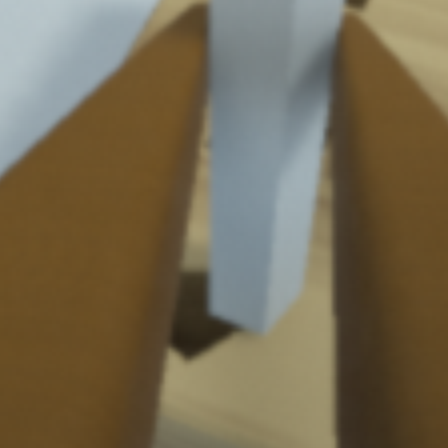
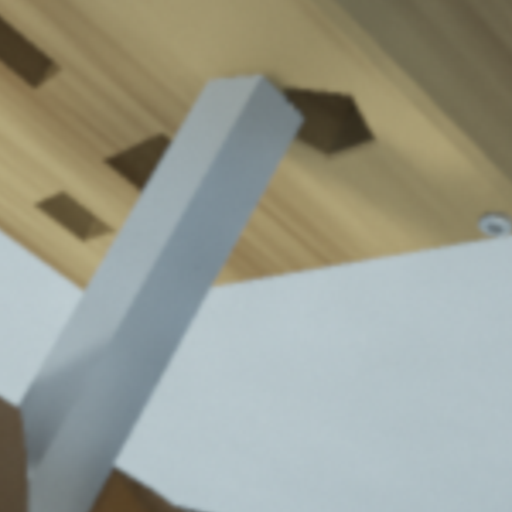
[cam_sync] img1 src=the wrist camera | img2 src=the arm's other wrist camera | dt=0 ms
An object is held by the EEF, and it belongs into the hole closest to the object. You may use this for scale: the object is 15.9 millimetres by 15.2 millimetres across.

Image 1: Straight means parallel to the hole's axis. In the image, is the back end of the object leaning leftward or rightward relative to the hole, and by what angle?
Rightward, 2°
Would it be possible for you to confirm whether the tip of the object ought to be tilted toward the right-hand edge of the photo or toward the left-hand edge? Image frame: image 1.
It ought to be tilted toward the right-hand edge.
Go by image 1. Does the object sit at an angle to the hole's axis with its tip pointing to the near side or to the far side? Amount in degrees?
0 degrees
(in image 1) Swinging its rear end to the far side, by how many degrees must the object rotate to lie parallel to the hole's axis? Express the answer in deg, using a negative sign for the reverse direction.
0
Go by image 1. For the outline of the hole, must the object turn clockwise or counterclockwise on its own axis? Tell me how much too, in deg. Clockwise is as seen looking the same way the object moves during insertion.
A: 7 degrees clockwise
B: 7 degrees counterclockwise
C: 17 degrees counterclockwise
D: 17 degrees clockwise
D
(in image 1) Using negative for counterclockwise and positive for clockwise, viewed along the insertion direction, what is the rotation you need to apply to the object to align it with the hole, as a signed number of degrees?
+17°
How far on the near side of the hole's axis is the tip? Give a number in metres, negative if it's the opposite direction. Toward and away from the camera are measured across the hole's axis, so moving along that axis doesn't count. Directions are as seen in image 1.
-0.0023
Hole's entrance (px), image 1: [193, 309]
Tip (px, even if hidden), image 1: [252, 289]
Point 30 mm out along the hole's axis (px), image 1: [182, 221]
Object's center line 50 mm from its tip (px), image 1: [263, 122]
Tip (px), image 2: [255, 106]
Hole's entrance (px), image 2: [320, 124]
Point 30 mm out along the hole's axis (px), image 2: [242, 285]
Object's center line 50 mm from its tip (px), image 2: [104, 371]
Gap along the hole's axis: 0.0005 m
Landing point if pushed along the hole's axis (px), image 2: [256, 103]
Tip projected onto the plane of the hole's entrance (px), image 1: [252, 290]
